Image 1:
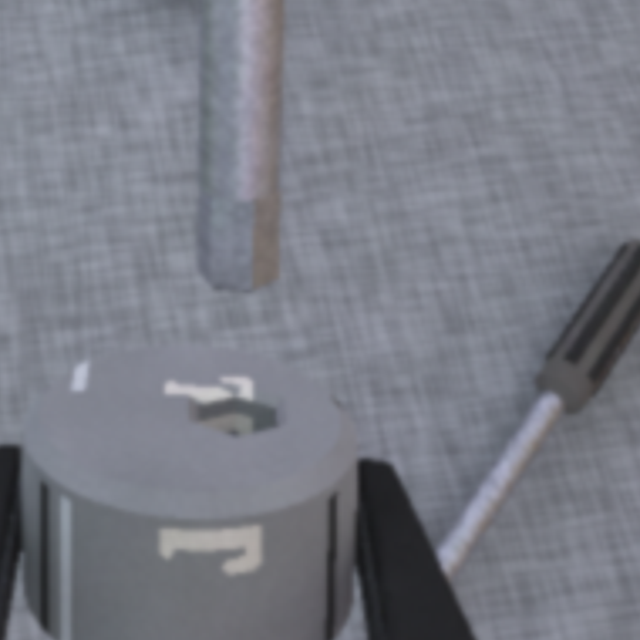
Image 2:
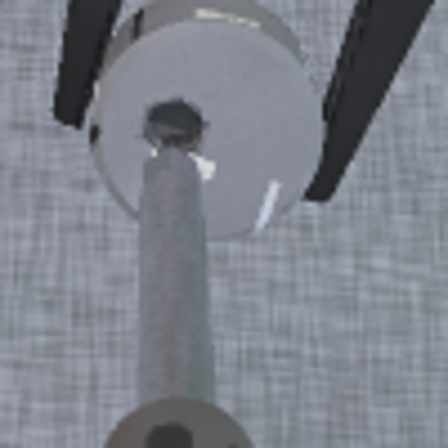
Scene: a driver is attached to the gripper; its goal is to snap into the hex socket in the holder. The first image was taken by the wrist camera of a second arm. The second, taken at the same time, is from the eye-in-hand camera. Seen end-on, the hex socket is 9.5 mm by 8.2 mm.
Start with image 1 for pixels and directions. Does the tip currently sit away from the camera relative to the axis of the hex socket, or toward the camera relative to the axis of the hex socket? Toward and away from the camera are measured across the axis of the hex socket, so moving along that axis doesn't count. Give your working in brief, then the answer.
Image 1: tip at x=237, y=279, hex socket at x=236, y=409
Image 2: tip at x=171, y=174, hex socket at x=173, y=130
Let g be the gap along the axis, d the offset away from image 1's camera, and s the offset to the right in image 1
s ≈ -0.1 mm
In image 1 it looks 12.7 mm out along the axis: 0.89 g + 0.45 d = 12.7
In image 2 it looks 6.0 mm out along the axis: 0.32 g + 0.88 d - 0.35 s = 6.0
Solving: g = 13.3 mm, d = 1.9 mm
Final answer: Away
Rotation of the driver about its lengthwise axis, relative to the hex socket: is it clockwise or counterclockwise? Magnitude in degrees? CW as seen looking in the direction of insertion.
Counterclockwise, 18°
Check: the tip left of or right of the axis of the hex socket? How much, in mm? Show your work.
Tip at x=237, y=279, hex socket at x=236, y=409
Gap along the axis ≈ 13.3 mm
Pushed straight in, it lands at x=235, y=400
Its miss has a component of 1.4 px left
Scale that way ≈ 9.66 px/mm
Offset = 1.4 / 9.66 = 0.1 mm
Final answer: Left, 0.1 mm
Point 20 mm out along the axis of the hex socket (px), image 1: x=240, y=222
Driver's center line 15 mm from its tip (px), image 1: x=239, y=138
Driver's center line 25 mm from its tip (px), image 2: x=172, y=243
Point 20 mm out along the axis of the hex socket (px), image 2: x=175, y=179
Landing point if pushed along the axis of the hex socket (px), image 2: x=170, y=142
